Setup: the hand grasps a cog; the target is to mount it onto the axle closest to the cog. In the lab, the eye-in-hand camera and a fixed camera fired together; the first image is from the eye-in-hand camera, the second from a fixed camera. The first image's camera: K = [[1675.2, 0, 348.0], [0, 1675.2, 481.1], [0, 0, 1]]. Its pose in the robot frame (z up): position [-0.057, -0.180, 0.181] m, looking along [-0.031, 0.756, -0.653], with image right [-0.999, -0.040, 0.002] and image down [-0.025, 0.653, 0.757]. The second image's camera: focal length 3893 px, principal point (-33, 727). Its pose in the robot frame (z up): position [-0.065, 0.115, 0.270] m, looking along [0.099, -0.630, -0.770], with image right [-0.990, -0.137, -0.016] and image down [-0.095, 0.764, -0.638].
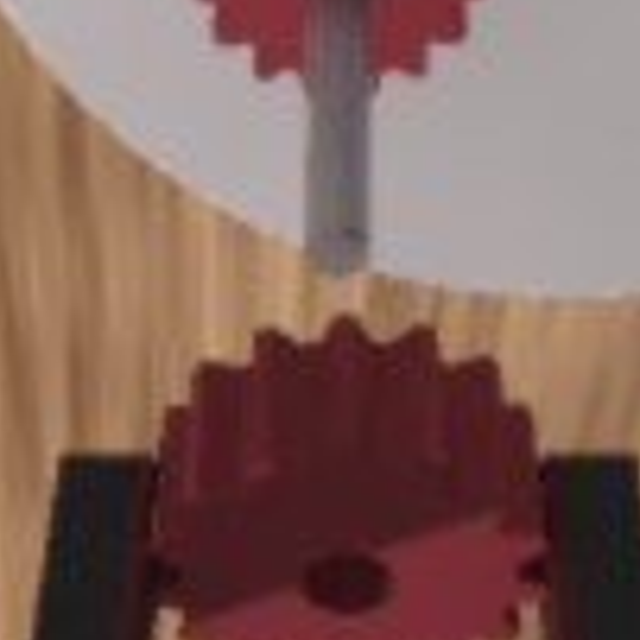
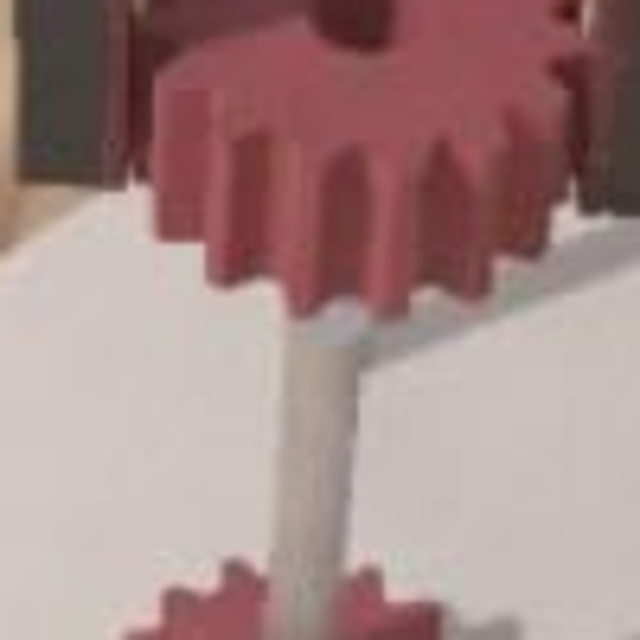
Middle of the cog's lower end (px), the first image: (347, 450)
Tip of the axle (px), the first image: (337, 252)
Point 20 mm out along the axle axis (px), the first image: (336, 427)
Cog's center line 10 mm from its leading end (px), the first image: (348, 550)
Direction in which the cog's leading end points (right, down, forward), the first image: [-0.01, -0.76, 0.65]
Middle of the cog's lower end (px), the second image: (351, 170)
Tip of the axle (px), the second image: (326, 318)
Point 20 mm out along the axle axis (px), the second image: (342, 105)
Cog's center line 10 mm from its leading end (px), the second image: (361, 55)
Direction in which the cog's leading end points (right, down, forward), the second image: [0.01, 0.64, 0.77]
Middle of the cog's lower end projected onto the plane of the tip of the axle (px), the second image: (335, 363)
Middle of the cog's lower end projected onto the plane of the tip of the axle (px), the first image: (347, 292)

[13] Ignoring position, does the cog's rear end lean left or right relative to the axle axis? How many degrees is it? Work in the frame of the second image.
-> 0 deg

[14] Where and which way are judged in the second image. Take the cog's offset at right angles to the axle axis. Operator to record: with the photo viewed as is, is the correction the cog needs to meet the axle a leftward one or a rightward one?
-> Leftward

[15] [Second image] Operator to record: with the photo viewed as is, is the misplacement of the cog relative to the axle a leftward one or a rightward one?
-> Rightward

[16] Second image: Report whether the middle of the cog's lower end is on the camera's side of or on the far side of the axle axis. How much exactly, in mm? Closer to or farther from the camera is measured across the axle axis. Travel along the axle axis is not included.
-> Camera's side, 4.5 mm

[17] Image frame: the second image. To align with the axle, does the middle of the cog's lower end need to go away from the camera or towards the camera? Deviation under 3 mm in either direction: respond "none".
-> Away

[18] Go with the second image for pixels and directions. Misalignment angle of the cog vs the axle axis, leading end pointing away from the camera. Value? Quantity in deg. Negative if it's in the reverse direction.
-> 0

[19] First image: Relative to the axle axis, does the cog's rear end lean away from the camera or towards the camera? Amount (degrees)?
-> 0 deg
